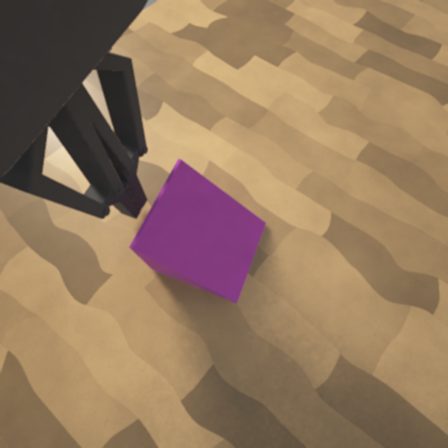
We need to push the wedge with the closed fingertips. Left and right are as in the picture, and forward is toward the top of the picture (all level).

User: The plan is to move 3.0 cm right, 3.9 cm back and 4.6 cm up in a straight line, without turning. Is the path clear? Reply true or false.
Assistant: false
